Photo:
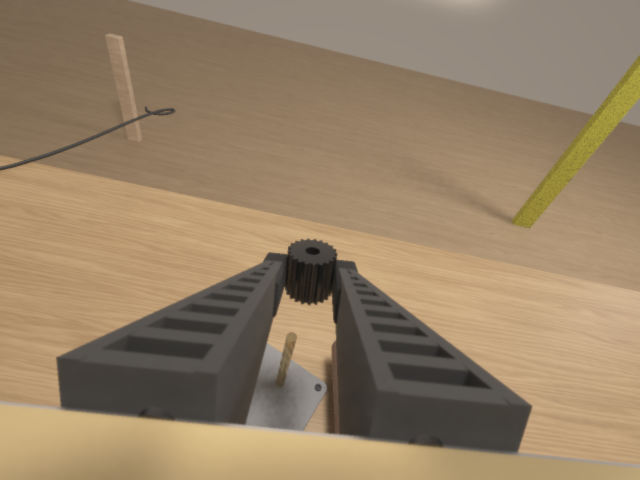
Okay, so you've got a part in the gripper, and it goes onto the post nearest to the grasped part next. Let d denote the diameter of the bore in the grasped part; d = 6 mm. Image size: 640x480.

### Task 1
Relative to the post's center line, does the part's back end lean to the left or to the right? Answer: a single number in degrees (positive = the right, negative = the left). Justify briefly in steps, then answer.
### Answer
Bottom at [308, 289]
10 mm back along its center line: [310, 270]
If it were straight, that would be at [312, 274]
The difference has a component of 2.9 px to the left
At about 2.42 px/mm, that's 2.9 / 2.42 = 1.2 mm
Its back end leans asin(1.2 / 10) = 7° that way, so its bottom points to the right
Answer: -7
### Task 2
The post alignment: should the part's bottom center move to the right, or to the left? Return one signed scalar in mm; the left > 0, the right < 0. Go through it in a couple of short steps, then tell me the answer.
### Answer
Bottom at [308, 289], post at [291, 336]
Gap along the axis ≈ 41.3 mm
Pushed straight on, it lands at [294, 338]
Its miss has a component of 3.6 px to the right
Scale that way ≈ 1.94 px/mm
Offset = 3.6 / 1.94 = 1.9 mm
Answer: 1.9
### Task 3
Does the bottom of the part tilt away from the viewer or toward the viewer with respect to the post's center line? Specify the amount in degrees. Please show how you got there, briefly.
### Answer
If it were straight, the part would be seen about 39° from end-on
It's seen about 52° from end-on
Its back end leans 52 - 39 = 13° away from the viewer, so its bottom points toward the viewer
Answer: 13 degrees toward
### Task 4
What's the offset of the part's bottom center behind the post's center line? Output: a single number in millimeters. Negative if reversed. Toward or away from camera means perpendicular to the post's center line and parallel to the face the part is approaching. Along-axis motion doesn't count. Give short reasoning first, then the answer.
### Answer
Bottom at [308, 289], post at [291, 336]
Gap along the axis ≈ 41.3 mm
Pushed straight on, it lands at [294, 338]
Its miss has a component of 1.1 px toward the viewer
Scale that way ≈ 1.75 px/mm
Offset = 1.1 / 1.75 = 0.6 mm
Answer: -0.6
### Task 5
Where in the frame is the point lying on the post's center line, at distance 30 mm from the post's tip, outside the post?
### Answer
[300, 302]
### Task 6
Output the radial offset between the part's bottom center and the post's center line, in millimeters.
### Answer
1.9
